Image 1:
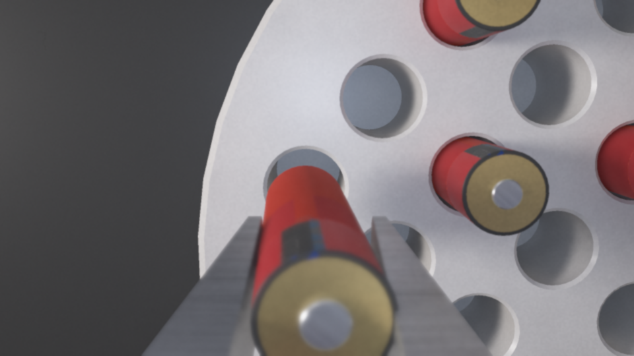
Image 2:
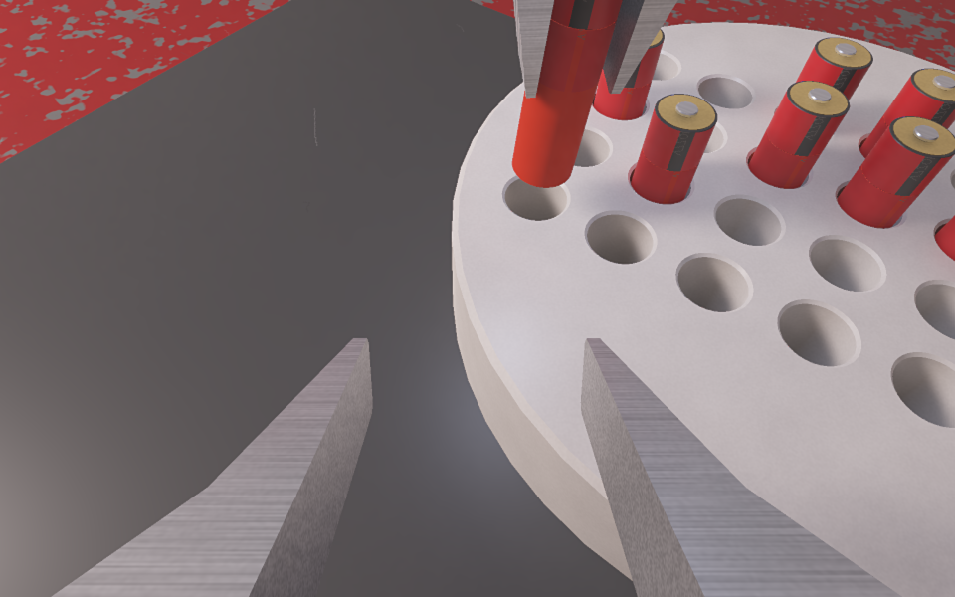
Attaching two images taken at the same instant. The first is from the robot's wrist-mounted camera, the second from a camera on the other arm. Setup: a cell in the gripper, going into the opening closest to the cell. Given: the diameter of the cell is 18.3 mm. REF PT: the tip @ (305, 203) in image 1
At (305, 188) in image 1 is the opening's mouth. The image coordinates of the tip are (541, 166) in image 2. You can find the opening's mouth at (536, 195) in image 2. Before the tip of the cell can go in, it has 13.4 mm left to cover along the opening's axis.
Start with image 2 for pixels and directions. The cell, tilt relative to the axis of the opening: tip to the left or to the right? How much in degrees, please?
left, 4°
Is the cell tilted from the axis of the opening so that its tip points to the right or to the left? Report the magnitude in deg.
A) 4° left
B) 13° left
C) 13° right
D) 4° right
A
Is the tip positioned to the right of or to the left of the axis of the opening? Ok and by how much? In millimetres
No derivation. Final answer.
0 mm
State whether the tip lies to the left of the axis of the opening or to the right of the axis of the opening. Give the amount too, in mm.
0 mm
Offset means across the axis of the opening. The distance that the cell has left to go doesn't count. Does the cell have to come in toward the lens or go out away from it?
out
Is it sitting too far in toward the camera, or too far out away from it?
Too far in toward the camera
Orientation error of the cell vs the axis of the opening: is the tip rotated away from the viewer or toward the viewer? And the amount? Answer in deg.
away, 1°
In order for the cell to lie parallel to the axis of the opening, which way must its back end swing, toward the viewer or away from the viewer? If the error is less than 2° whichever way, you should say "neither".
neither
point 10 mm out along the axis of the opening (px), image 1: (305, 195)
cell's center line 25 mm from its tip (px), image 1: (310, 233)
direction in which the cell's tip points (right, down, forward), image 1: [-0.06, -0.17, 0.98]
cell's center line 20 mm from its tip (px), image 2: (554, 112)
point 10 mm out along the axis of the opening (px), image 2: (539, 172)
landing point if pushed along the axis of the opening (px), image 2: (537, 198)
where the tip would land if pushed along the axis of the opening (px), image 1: (306, 193)
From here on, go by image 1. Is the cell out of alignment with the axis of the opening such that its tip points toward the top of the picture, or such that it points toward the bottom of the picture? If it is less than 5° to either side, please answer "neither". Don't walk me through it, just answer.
neither
